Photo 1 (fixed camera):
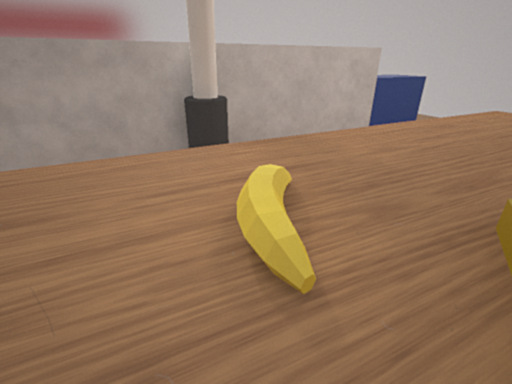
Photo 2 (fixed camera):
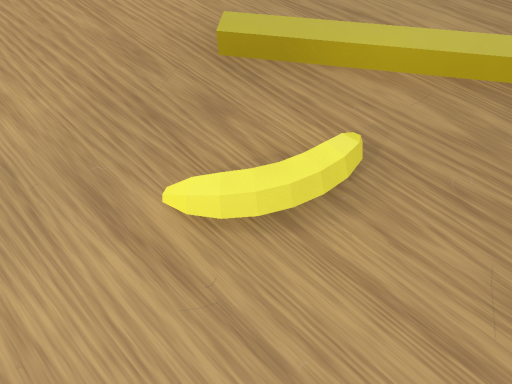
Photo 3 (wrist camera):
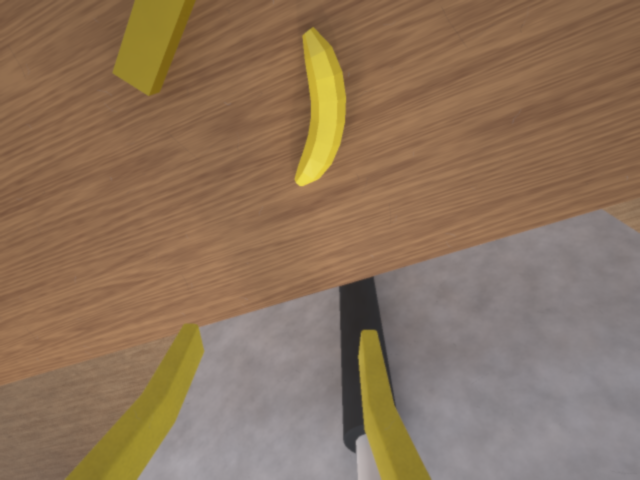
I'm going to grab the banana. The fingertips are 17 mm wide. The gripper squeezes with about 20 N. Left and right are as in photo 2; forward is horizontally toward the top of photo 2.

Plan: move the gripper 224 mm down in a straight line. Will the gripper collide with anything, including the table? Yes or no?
Yes
